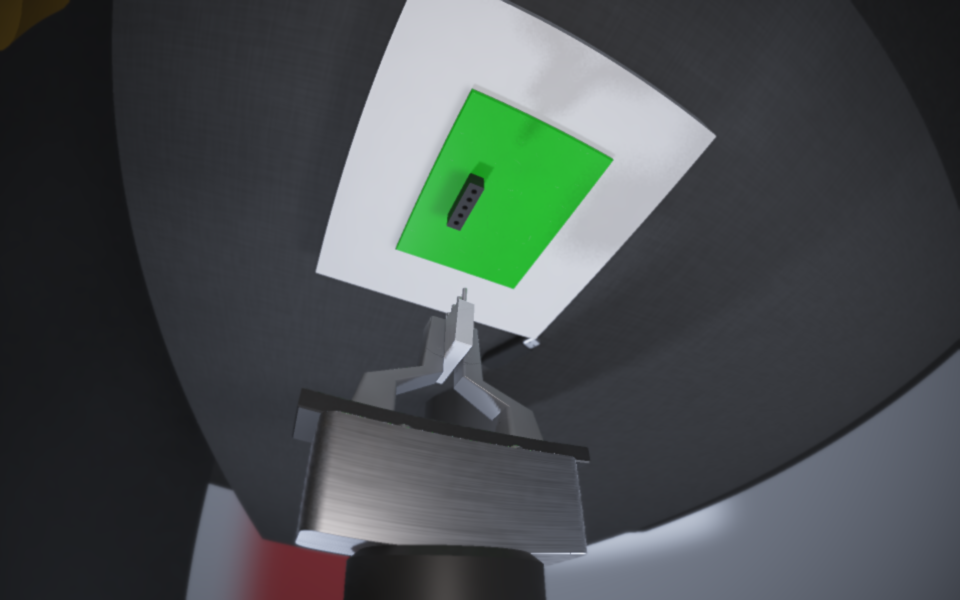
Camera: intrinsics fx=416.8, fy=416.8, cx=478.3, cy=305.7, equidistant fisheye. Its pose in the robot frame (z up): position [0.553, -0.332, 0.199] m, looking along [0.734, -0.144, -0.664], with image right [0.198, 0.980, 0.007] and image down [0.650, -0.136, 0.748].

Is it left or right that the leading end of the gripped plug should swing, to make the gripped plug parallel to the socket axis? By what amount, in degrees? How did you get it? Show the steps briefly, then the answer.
Leading end at (454, 305)
20 mm back along its center line: (449, 346)
If it were straight, that would be at (452, 347)
The difference has a component of 2.6 px left
At about 2.81 px/mm, that's 2.6 / 2.81 = 0.9 mm
Its back end leans asin(0.9 / 20) = 3° that way, so its leading end points right
So: left, 3°
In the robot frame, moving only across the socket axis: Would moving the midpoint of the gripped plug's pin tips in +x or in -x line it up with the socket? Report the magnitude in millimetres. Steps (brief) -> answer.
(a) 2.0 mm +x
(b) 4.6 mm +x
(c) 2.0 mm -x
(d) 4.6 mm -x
Move right ≈ 2.9 mm, along [0.26, 0.97, 0.00]
Move away from the camera ≈ -5.5 mm, along [0.97, -0.26, 0.00]
x: 2.9 × 0.26 + -5.5 × 0.97 = -4.6 mm
So: d
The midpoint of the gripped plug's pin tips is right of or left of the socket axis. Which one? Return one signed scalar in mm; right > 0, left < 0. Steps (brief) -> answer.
Leading end at (454, 305), socket at (464, 208)
Gap along the axis ≈ 57.9 mm
Pushed straight in, it lands at (458, 217)
Its miss has a component of 6.1 px left
Scale that way ≈ 2.07 px/mm
Offset = 6.1 / 2.07 = 2.9 mm
So: -2.9
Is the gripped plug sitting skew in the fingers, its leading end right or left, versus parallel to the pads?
right
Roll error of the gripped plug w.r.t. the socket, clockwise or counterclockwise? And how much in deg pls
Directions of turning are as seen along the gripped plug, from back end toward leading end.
0°
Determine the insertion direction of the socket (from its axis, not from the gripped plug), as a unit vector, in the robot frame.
[0.00, 0.00, -1.00]
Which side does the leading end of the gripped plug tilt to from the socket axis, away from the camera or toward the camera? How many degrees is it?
away, 1°
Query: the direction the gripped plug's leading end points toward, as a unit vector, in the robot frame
[0.03, 0.04, -1.00]
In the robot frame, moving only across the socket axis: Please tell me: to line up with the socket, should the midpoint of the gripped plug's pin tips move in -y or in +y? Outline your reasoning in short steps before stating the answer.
Move right ≈ 2.9 mm, along [0.26, 0.97, 0.00]
Move away from the camera ≈ -5.5 mm, along [0.97, -0.26, 0.00]
y: 2.9 × 0.97 + -5.5 × -0.26 = 4.2 mm
So: +y
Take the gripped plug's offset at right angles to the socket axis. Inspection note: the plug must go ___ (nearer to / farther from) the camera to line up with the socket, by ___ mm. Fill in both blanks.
Nearer to, 5.5 mm
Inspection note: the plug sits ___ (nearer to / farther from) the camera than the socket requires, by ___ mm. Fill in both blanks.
Farther from, 5.5 mm
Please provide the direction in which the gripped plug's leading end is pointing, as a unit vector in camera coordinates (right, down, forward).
[0.04, -0.73, 0.68]
